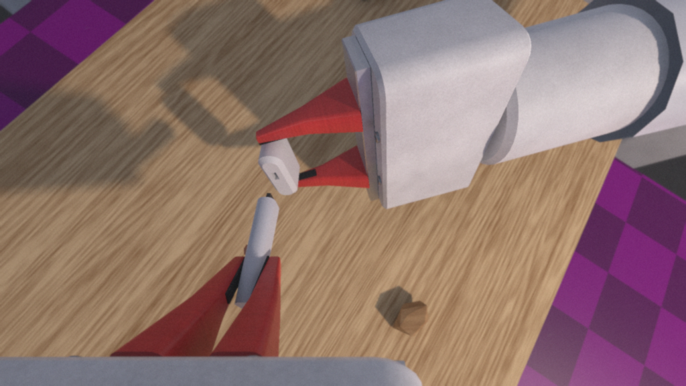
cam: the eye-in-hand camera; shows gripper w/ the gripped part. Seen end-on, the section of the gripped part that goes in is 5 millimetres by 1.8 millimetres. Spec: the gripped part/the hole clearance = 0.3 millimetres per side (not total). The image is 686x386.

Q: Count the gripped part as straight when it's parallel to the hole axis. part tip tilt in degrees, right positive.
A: 2
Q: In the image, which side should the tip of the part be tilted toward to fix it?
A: Left
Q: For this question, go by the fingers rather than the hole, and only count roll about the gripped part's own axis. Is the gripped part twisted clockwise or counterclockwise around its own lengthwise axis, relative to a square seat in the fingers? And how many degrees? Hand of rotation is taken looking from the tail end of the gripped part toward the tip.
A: Unclear from this view: probably between 9° clockwise and 32° counterclockwise. A closer look or another angle would help.
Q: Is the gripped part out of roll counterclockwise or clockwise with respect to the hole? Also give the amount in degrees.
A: Can't tell exactly from this view: somewhere between 24° clockwise and 18° counterclockwise. A closer look or another angle would help.
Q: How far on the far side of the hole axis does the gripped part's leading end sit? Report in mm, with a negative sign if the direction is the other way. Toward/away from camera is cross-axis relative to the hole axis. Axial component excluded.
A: -2.0
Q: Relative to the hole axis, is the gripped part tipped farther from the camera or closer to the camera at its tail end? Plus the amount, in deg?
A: 4° closer
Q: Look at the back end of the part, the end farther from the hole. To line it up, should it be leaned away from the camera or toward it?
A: Away
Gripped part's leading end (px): (270,196)
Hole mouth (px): (275,176)
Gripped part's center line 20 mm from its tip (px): (262,235)
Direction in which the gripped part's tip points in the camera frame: [0.01, -0.81, 0.58]
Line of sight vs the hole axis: 56°
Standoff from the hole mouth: 12.6 mm
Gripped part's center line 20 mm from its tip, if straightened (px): (263,236)
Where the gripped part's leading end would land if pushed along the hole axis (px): (274,173)
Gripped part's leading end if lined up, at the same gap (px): (271,198)
